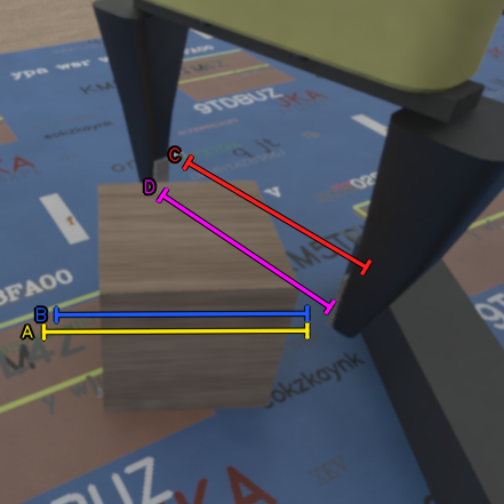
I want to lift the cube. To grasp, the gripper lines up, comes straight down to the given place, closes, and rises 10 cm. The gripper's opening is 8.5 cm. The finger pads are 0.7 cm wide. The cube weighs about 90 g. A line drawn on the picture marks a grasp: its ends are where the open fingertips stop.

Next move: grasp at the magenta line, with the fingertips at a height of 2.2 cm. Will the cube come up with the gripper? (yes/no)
no
